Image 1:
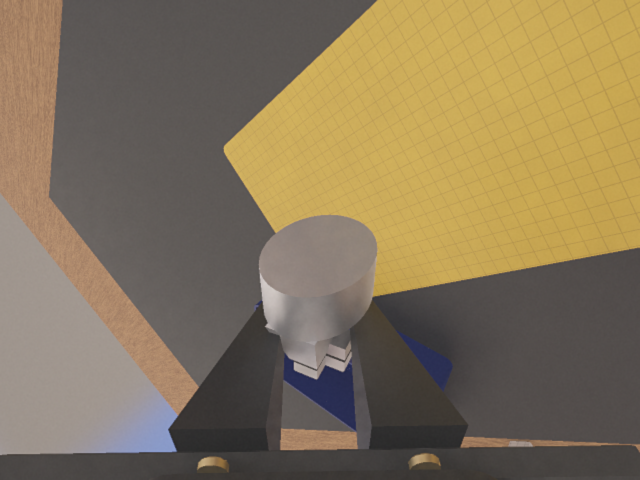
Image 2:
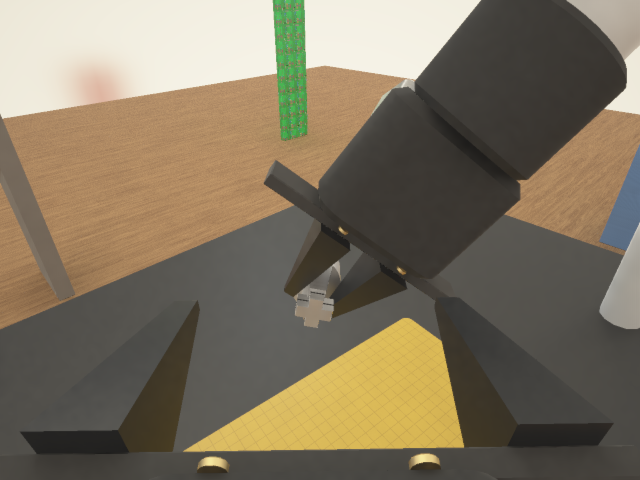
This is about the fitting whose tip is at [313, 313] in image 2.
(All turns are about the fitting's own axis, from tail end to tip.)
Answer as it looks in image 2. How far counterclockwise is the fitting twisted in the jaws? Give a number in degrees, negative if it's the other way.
26.3
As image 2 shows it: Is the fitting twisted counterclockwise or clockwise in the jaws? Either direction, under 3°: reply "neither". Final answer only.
counterclockwise
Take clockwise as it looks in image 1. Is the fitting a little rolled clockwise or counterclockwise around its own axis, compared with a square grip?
clockwise
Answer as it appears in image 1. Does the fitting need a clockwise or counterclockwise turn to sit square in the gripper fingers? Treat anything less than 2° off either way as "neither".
counterclockwise
